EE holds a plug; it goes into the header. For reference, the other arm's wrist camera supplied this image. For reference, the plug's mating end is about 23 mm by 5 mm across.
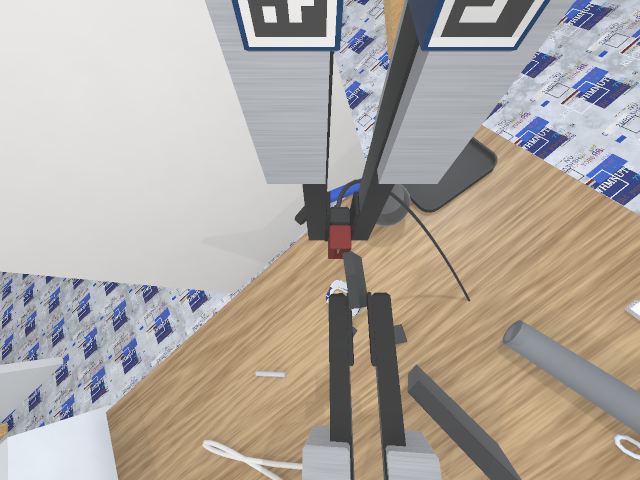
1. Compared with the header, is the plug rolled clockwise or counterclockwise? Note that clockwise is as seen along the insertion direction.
Counterclockwise

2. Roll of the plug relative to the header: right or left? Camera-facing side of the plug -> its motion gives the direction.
Left

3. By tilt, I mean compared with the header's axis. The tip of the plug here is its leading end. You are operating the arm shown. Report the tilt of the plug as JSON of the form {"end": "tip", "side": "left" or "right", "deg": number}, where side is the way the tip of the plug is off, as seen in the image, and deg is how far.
{"end": "tip", "side": "left", "deg": 6}

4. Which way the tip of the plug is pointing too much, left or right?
It points too much to the left.

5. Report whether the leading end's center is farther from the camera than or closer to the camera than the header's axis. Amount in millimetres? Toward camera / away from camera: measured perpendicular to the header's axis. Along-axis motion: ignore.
Unclear from this view: probably between 6.0 mm closer and 6.0 mm farther. A closer look or another angle would help.

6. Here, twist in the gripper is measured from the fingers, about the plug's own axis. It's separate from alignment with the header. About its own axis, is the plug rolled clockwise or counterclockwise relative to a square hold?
Counterclockwise
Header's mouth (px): (338, 254)
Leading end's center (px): (352, 254)
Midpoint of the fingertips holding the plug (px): (358, 293)
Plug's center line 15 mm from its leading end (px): (356, 281)
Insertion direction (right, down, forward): [0.00, -0.97, 0.26]
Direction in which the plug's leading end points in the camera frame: [-0.11, -0.96, 0.26]

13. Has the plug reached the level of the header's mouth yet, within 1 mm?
Yes
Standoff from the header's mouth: 0.8 mm
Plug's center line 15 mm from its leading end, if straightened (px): (353, 281)
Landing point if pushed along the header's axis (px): (352, 253)
